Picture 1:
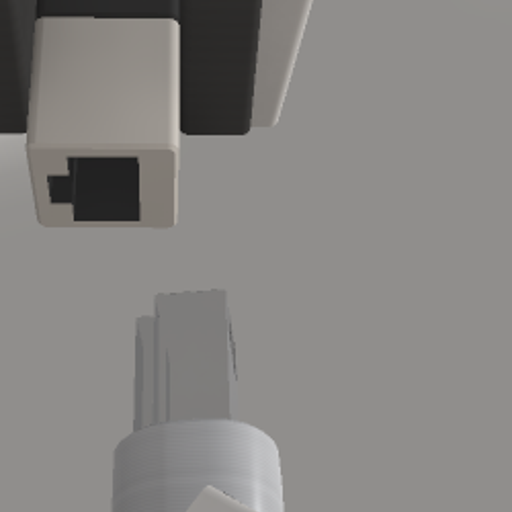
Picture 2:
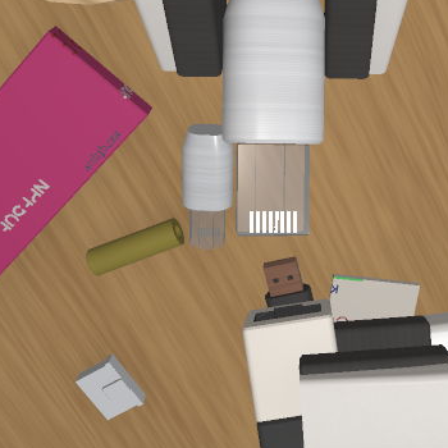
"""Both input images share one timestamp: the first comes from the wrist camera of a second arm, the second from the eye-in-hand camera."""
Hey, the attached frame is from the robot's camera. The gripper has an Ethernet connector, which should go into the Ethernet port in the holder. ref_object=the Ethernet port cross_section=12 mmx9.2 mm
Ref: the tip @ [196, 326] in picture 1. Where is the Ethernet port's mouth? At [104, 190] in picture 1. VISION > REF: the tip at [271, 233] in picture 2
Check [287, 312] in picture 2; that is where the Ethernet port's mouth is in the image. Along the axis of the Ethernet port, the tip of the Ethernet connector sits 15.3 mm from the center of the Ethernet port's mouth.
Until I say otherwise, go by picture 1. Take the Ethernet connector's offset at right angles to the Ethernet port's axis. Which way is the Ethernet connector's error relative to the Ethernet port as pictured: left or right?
Right
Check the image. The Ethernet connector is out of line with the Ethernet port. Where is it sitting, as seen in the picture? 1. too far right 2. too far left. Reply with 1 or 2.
1
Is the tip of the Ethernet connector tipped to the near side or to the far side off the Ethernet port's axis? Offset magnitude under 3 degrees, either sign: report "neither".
far side
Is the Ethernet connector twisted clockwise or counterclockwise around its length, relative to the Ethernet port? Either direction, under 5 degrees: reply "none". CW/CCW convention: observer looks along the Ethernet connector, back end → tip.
counterclockwise
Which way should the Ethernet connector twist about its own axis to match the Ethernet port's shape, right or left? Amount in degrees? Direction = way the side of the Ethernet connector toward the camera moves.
8 degrees right
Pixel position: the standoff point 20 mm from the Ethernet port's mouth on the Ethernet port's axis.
[98, 370]
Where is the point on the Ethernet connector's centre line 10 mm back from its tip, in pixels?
[198, 416]
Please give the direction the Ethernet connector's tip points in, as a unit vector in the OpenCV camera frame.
[-0.01, -0.77, 0.64]
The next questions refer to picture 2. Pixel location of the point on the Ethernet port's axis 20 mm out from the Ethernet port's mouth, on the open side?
[270, 201]
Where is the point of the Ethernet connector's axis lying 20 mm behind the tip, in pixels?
[272, 113]
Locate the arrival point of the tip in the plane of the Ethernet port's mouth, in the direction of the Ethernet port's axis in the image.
[285, 324]
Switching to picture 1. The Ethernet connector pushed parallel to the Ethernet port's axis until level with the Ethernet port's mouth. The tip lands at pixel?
[195, 191]
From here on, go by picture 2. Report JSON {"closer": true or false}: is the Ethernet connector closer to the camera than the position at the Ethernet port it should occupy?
{"closer": true}
